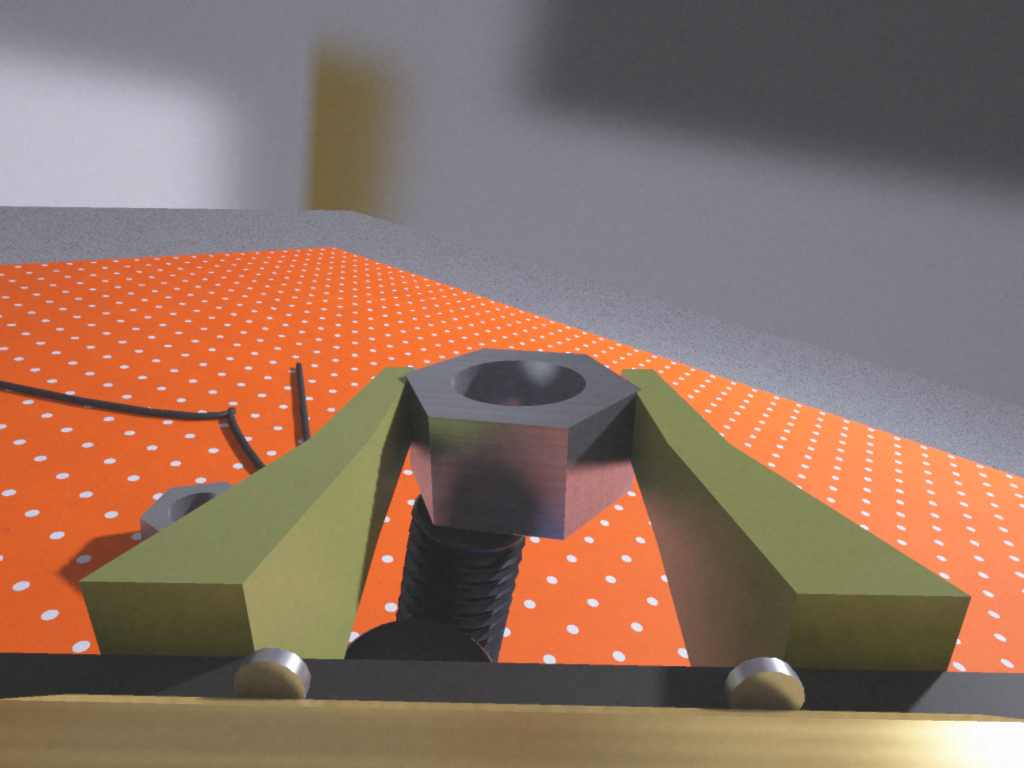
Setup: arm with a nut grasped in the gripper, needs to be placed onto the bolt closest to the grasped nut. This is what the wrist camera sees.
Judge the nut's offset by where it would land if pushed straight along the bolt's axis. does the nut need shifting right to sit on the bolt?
no

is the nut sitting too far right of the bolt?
yes

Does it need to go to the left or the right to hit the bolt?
left

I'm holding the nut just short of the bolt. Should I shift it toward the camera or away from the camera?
I should shift it toward the camera.

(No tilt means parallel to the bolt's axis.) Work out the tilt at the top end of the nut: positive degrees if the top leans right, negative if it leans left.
-10.4°
